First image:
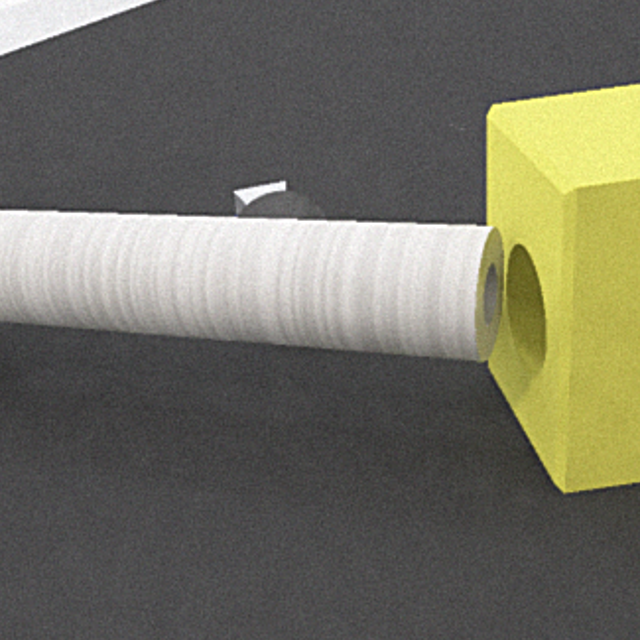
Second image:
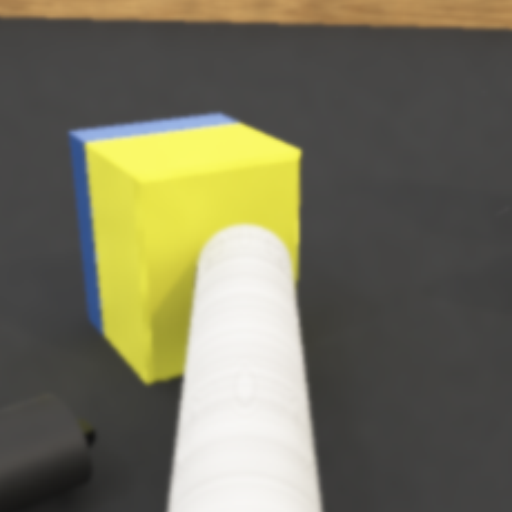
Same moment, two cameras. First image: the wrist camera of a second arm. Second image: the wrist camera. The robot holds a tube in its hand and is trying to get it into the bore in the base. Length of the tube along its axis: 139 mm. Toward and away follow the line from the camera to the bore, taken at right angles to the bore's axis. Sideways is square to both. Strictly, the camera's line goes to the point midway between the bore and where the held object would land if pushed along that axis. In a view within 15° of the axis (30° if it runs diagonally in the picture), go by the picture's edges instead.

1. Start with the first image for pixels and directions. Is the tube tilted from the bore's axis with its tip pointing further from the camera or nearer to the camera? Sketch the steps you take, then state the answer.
If it were straight, the tube would be seen about 76° from end-on
It's seen about 102° from end-on
Its tail end leans 102 - 76 = 26° further from the camera, so its tip points nearer to the camera
Answer: Nearer

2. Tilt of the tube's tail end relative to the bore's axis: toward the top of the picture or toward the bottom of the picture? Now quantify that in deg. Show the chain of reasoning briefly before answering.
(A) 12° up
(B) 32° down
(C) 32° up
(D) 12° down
Tip at (490,294)
50 mm back along its center line: (226,279)
If it were straight, that would be at (200,336)
The difference has a component of 56.7 px toward the top of the picture
At about 5.59 px/mm, that's 56.7 / 5.59 = 10.1 mm
Its tail end leans asin(10.1 / 50) = 12° that way, so its tip points toward the bottom of the picture
Answer: A
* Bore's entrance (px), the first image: (525,311)
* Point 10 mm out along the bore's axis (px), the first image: (468,319)
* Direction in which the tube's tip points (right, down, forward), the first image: [0.92, 0.10, -0.39]
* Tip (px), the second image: (244,269)
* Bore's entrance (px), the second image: (235,275)
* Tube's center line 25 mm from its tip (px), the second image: (244,314)
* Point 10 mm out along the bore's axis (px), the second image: (254,289)
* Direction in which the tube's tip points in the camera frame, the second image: [0.00, -0.52, 0.85]
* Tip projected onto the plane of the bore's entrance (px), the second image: (233,261)
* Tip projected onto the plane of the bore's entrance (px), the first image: (524,289)

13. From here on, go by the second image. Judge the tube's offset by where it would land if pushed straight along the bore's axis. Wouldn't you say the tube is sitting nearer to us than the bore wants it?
Yes
